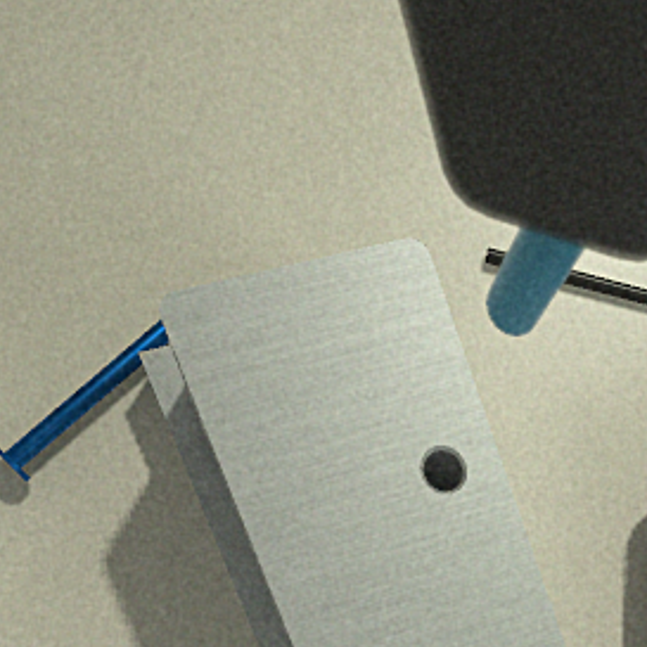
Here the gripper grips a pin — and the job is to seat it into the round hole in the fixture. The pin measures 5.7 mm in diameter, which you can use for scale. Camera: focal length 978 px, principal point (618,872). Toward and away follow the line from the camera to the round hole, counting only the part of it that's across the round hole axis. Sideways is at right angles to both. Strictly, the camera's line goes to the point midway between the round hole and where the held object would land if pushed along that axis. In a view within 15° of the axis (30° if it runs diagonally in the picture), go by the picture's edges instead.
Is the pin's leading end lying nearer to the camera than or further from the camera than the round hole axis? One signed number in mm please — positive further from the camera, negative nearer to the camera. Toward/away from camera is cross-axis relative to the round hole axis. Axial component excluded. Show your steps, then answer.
Lower end at (513,307), round hole at (443,469)
Gap along the axis ≈ 57.8 mm
Pushed straight in, it lands at (446,464)
Its miss has a component of 5.8 px further from the camera
Scale that way ≈ 6.16 px/mm
Offset = 5.8 / 6.16 = 0.9 mm
Answer: 0.9
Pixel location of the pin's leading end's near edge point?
(502,332)
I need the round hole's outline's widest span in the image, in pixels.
42 px
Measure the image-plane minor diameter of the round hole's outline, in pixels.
38 px
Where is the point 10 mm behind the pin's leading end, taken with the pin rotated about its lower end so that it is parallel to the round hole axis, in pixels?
(532,260)
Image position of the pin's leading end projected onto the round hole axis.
(509,314)
